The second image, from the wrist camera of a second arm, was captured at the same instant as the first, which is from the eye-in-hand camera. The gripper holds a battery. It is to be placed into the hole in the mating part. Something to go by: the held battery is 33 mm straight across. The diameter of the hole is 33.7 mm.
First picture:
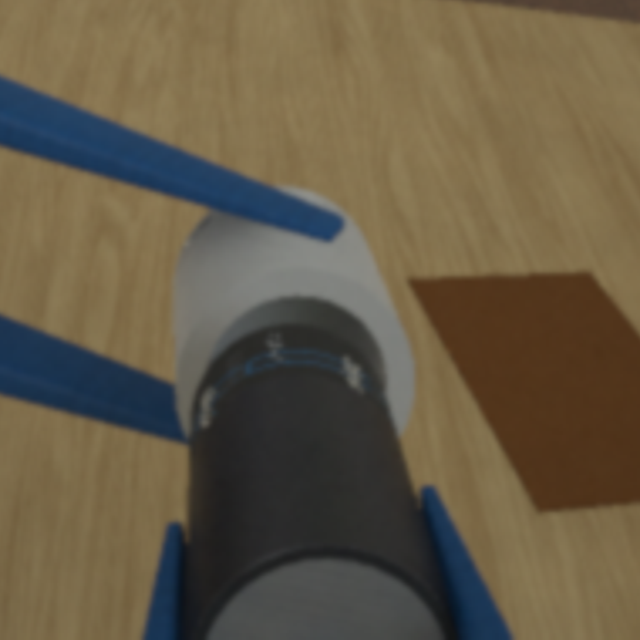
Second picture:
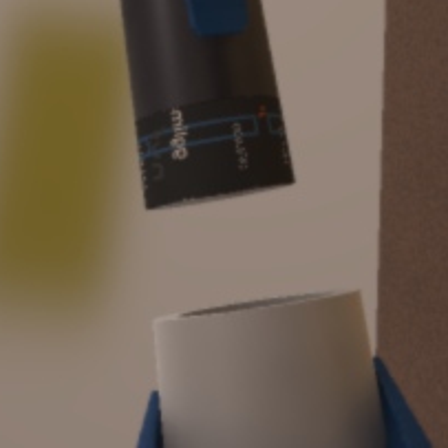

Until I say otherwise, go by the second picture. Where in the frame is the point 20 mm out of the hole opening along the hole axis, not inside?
(243, 204)
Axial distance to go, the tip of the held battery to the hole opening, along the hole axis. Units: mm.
22 mm
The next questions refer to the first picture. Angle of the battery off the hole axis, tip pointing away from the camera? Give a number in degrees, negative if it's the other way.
3
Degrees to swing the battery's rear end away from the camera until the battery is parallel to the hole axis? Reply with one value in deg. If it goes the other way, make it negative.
3
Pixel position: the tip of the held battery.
(289, 421)
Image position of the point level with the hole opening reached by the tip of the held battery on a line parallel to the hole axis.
(277, 357)
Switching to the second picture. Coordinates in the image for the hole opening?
(257, 303)
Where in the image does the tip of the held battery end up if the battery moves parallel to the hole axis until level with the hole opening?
(234, 308)
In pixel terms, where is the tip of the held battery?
(221, 197)
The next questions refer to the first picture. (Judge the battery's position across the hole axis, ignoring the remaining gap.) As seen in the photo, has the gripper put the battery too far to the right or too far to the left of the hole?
It has put it too far to the left.
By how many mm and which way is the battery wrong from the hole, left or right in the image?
2 mm left
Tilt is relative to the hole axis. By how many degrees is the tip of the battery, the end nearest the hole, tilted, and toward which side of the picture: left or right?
2° to the right
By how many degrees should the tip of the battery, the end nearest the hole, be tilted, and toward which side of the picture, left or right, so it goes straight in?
2° to the left
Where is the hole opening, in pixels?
(296, 385)
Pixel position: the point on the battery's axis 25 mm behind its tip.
(301, 508)
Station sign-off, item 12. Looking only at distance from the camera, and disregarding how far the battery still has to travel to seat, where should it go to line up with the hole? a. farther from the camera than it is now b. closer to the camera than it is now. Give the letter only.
a
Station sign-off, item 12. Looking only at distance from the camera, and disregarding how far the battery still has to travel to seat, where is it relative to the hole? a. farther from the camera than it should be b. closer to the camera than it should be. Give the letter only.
b
